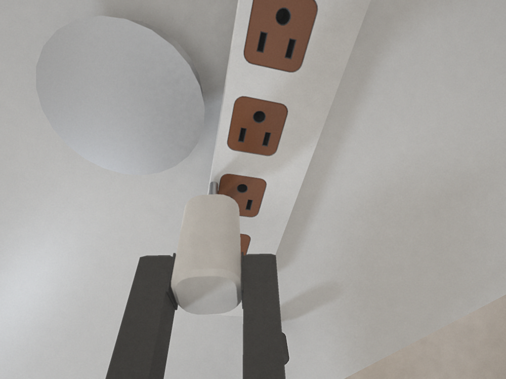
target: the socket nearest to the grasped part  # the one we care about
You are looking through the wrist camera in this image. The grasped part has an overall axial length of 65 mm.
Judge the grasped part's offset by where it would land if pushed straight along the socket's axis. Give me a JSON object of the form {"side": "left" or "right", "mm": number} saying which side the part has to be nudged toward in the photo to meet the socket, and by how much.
{"side": "right", "mm": 14.7}
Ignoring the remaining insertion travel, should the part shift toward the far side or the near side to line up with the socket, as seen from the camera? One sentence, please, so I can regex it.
It should shift toward the far side.
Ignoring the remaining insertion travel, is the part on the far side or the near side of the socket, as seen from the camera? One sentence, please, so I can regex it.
It is on the near side.
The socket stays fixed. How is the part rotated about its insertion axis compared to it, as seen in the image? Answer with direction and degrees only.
counterclockwise 13 degrees
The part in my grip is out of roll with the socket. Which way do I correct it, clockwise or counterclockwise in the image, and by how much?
Clockwise, by 13°.
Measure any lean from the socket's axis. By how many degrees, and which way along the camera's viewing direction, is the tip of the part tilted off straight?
4° toward the camera
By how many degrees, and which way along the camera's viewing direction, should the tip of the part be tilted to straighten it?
4° away from the camera
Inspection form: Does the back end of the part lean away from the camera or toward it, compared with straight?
The back end leans 4° away from the camera.
